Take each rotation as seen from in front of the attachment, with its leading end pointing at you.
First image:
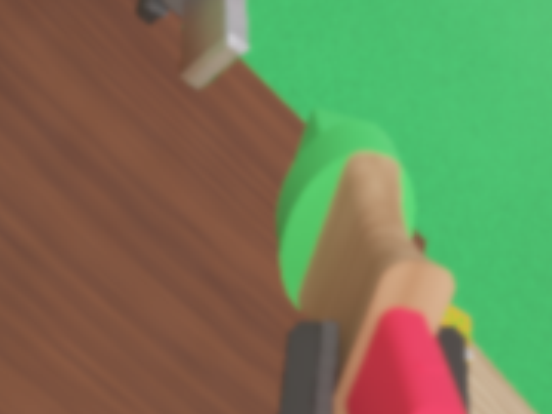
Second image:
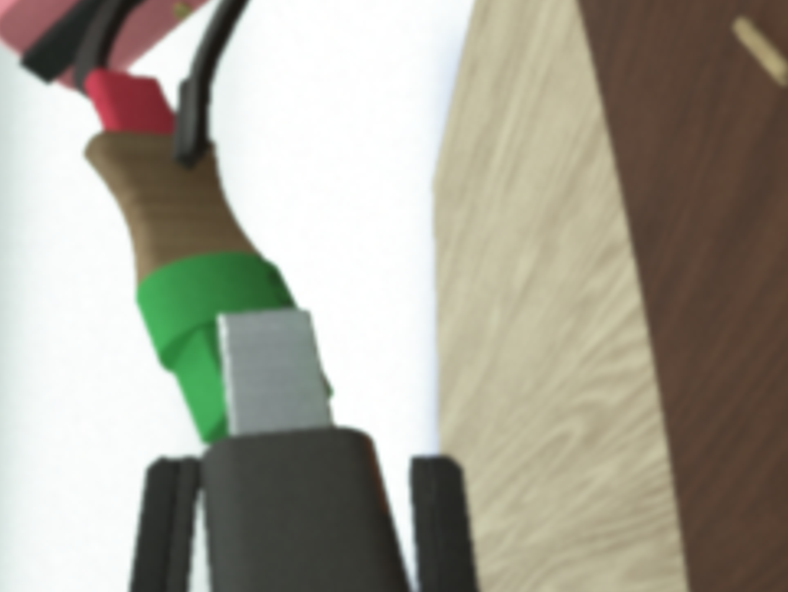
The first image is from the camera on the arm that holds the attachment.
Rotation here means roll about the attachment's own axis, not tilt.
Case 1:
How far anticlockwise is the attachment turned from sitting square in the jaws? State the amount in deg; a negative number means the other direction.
18

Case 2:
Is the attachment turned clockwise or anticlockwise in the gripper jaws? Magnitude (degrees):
anticlockwise, 18°

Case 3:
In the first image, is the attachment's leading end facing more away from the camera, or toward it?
away
